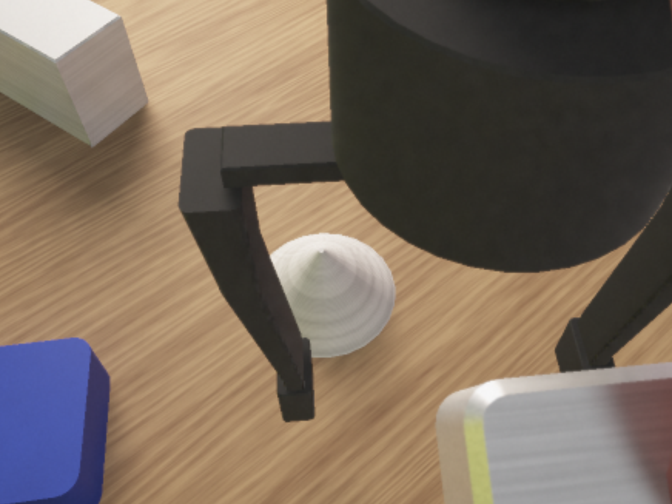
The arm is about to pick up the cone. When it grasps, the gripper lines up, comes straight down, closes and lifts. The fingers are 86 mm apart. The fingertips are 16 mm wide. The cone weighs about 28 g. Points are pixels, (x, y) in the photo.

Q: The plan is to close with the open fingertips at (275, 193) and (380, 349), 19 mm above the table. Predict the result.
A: It slips out of the fingers as they lift.
